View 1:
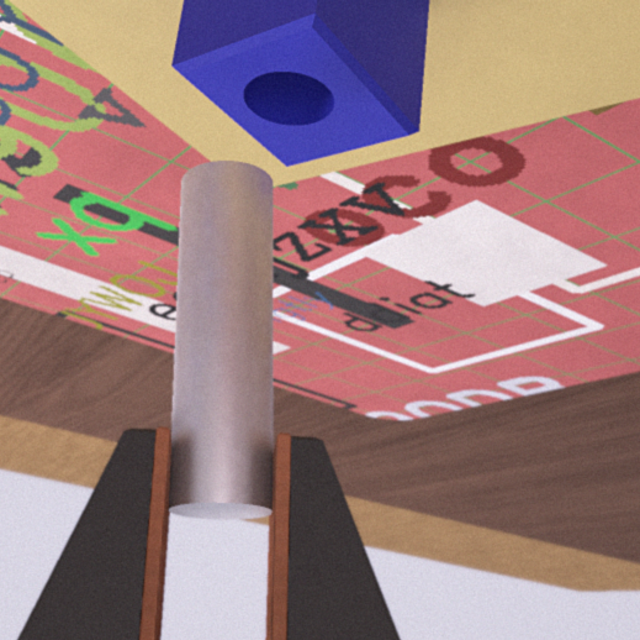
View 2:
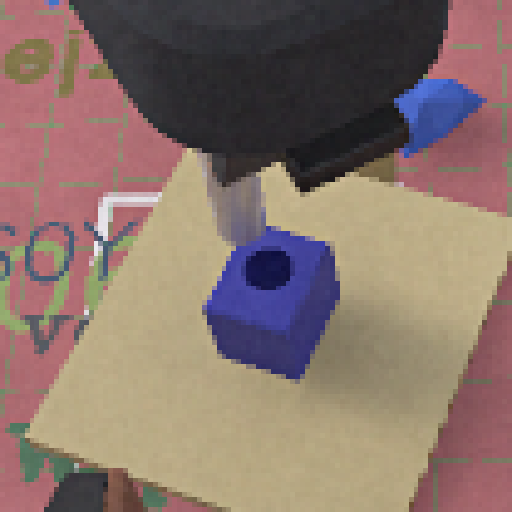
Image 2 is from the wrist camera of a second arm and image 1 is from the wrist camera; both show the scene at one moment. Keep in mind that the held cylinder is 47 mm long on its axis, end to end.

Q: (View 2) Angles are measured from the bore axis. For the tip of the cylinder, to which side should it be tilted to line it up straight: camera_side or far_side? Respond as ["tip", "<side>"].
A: ["tip", "camera_side"]
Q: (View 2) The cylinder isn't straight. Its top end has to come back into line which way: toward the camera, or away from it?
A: away
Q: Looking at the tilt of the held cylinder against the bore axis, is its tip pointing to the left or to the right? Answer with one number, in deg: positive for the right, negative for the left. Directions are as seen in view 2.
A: -2
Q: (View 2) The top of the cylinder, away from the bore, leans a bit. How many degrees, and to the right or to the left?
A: 2° to the right
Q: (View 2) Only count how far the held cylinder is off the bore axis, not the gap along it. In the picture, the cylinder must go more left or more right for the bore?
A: More right
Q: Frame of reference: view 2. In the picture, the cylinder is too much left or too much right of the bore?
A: Too much left
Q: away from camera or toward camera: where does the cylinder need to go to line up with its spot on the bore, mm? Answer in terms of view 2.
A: toward camera, 6.4 mm
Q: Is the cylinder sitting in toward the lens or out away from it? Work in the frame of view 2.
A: out
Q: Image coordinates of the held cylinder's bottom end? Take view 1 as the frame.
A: (227, 184)
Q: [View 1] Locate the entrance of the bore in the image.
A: (288, 99)
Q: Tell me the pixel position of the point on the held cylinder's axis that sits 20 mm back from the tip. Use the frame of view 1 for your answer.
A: (224, 313)
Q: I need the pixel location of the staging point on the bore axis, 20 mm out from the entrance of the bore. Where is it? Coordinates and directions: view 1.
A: (272, 220)
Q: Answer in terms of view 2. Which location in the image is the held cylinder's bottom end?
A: (241, 222)
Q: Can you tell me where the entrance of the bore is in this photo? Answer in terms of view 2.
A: (268, 268)
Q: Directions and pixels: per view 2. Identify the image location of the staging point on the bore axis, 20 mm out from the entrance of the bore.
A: (257, 225)
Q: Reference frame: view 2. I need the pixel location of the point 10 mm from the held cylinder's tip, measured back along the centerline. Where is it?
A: (237, 203)
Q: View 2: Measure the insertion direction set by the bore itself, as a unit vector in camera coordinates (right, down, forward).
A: [0.08, 0.48, 0.87]
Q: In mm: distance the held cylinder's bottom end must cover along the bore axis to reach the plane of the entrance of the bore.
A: 14.2 mm
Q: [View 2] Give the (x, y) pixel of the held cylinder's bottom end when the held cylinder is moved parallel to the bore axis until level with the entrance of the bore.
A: (249, 253)
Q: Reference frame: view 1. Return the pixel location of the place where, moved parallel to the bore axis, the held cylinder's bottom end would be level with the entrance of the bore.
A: (240, 101)
